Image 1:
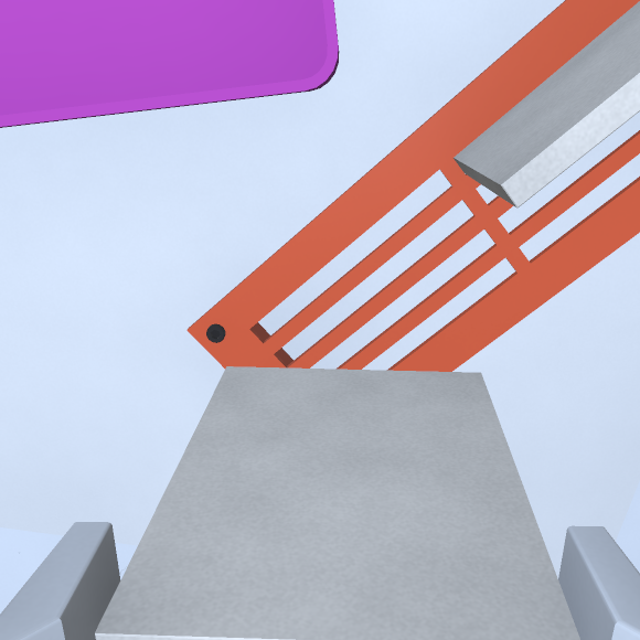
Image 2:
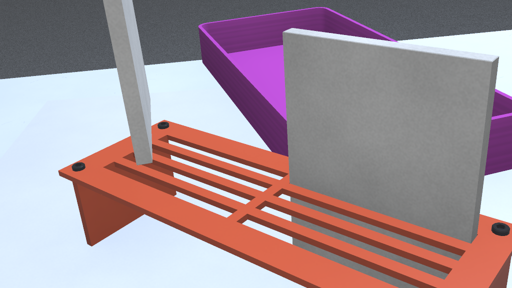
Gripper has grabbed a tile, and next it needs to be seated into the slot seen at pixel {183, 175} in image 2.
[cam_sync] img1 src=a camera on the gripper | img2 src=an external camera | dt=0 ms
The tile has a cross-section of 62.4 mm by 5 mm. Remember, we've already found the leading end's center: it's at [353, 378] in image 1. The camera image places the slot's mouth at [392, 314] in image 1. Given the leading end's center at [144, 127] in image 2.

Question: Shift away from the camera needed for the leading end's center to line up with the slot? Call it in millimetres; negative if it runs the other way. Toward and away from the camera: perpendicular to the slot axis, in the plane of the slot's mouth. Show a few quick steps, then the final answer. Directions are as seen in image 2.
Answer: Image 2: leading end at [144, 127], slot at [183, 175]
Image 1: leading end at [353, 378], slot at [392, 314]
Let g be the gap along the axis, d the offset away from image 2's camera, and s the offset to the right in image 2
s ≈ -11.1 mm
In image 2 it looks 19.1 mm out along the axis: 0.88 g + 0.48 d + 0.01 s = 19.1
In image 1 it looks -12.8 mm across the axis (right is positive): -0.98 d + 0.21 s = -12.8
Solving: g = 16.0 mm, d = 10.7 mm
Answer: -10.7

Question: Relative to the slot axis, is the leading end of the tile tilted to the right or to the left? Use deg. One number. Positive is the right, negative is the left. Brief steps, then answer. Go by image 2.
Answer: Leading end at [144, 127]
30 mm back along its center line: [129, 46]
If it were straight, that would be at [131, 47]
The difference has a component of 2.0 px to the left
At about 3.0 px/mm, that's 2.0 / 3.0 = 0.7 mm
Its tail end leans asin(0.7 / 30) = 1° that way, so its leading end points to the right
Answer: 1

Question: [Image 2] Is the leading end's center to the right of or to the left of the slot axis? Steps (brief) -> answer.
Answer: Leading end at [144, 127], slot at [183, 175]
Gap along the axis ≈ 16.2 mm
Pushed straight in, it lands at [151, 167]
Its miss has a component of 30.7 px to the left
Scale that way ≈ 2.76 px/mm
Offset = 30.7 / 2.76 = 11.1 mm
Answer: left

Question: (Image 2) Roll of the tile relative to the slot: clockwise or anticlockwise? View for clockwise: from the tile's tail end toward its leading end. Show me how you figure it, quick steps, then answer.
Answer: Across its leading end, its midline runs from [137, 128] to [151, 126]
Matched to the slot, that would run from [139, 130] to [149, 125]
So it's rolled about 41° clockwise
Answer: clockwise

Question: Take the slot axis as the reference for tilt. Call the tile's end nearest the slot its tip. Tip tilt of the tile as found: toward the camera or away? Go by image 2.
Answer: As found, the tip is tilted 2° toward the camera.

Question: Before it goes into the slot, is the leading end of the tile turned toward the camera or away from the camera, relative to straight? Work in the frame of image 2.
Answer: toward
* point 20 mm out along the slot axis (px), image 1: [398, 340]
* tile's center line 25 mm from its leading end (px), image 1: [350, 425]
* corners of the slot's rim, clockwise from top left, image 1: [296, 378], [484, 229], [496, 245], [309, 392]
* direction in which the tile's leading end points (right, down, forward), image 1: [0.03, -0.42, 0.91]
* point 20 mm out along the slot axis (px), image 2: [176, 125]
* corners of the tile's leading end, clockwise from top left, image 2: [138, 101], [150, 99], [152, 163], [136, 165]
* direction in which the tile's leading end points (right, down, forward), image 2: [0.10, 0.91, 0.41]
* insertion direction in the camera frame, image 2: [0.07, 0.90, 0.44]
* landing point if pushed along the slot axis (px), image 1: [352, 355]

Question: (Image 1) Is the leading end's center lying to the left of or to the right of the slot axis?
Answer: left
